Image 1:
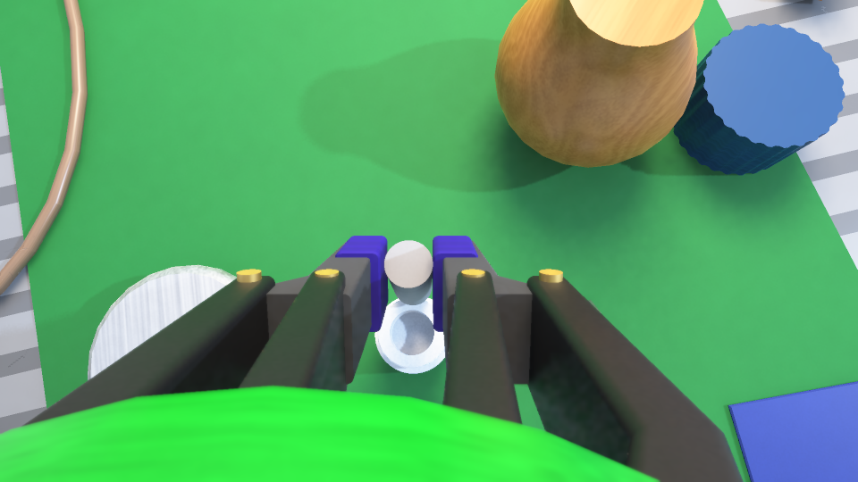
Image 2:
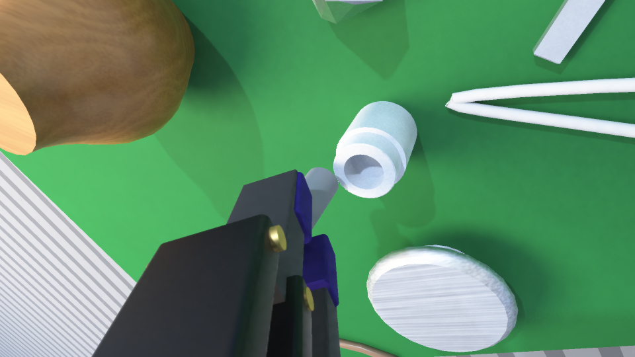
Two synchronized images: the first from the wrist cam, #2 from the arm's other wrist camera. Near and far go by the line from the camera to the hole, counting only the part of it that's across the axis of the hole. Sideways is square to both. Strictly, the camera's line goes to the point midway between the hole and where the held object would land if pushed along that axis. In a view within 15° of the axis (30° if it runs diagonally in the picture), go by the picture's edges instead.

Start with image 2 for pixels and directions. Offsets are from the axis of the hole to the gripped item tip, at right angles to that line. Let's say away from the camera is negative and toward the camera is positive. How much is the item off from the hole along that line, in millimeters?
-10.1 mm
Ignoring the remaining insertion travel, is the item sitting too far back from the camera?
Yes.
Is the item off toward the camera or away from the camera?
away from the camera
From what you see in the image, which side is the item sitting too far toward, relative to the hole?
The left
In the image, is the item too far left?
Yes
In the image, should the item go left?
No
